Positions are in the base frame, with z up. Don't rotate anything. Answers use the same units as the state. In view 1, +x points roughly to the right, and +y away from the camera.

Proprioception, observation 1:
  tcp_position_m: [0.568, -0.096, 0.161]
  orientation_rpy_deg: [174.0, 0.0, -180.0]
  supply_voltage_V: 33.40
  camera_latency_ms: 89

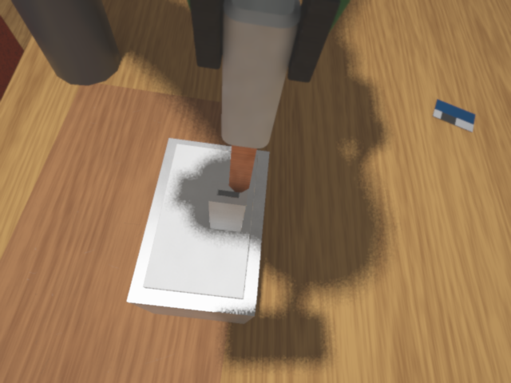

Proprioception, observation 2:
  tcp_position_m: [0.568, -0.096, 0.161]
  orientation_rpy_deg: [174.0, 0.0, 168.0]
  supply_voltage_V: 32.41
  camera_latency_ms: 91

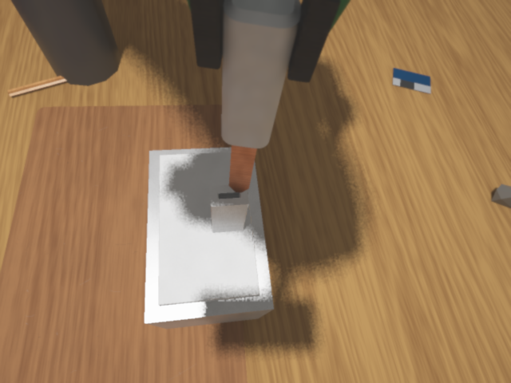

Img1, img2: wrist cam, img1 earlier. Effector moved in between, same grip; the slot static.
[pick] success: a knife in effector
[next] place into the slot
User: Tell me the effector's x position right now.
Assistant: 0.568 m

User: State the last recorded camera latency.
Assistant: 91 ms
